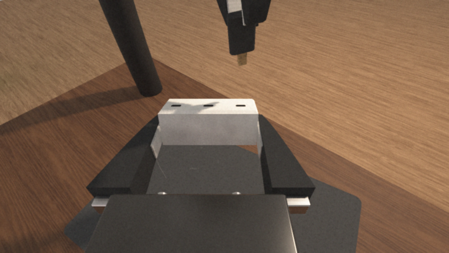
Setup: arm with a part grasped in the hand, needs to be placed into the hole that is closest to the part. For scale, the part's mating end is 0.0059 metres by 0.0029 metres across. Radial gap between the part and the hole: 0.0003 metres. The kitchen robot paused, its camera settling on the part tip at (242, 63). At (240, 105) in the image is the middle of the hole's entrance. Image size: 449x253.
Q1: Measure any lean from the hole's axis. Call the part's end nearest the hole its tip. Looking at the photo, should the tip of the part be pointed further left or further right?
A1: It should be pointed further left.

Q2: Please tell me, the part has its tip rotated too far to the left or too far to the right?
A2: Too far to the right.

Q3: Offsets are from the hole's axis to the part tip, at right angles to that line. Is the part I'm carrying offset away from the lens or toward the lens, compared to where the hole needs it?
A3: It's offset away from the lens.

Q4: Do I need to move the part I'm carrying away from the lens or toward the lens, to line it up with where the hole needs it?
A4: I need to move it toward the lens.

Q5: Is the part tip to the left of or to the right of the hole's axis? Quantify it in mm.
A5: 0 mm

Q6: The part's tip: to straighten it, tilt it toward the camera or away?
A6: Toward, by 32.0°.

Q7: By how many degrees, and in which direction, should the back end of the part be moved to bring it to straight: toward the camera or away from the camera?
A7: 32.0°, away from the camera

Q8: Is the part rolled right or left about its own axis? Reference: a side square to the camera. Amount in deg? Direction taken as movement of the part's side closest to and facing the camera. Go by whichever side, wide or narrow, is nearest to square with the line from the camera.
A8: Can't tell exactly from this view: somewhere between 1.0° left and 51.0° right. A closer look or another angle would help.

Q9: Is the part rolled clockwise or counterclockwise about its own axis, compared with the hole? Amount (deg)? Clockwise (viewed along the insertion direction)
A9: Unclear from this view: probably between 16.0° clockwise and 37.0° counterclockwise. A closer look or another angle would help.

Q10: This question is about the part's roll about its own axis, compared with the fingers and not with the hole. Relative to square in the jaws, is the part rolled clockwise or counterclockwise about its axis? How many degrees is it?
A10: Hard to tell from this view: somewhere between 38.0° clockwise and 15.0° counterclockwise. I'd look again from closer, or from another side.

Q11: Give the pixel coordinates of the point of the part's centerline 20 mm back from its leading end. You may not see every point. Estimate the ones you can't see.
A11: (241, 37)

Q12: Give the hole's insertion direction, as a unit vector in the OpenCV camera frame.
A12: [0.00, 0.89, 0.46]

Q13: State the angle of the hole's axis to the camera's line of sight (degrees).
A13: 68.6

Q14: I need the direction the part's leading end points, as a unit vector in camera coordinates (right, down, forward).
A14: [0.07, 0.51, 0.86]
